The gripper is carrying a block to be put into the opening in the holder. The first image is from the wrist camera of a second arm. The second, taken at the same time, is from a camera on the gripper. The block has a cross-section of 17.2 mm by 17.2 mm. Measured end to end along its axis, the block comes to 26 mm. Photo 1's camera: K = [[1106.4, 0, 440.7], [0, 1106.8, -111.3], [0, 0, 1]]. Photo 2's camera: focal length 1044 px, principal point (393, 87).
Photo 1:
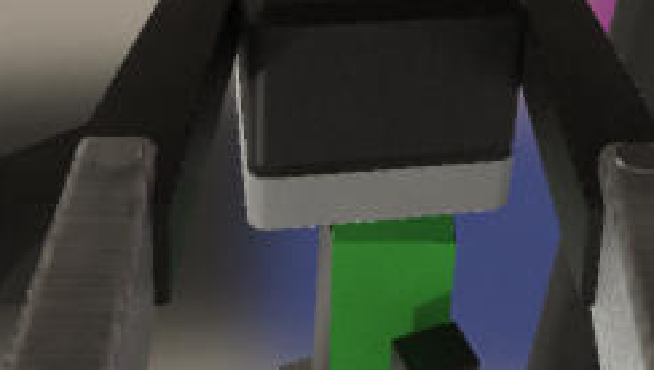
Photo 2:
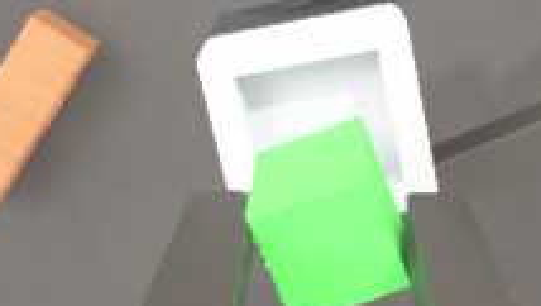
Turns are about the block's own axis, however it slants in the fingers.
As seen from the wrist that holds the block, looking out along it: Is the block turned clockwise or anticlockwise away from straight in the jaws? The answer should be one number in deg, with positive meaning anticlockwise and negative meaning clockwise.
22
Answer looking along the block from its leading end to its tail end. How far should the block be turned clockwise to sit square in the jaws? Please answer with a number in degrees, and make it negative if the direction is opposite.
-22
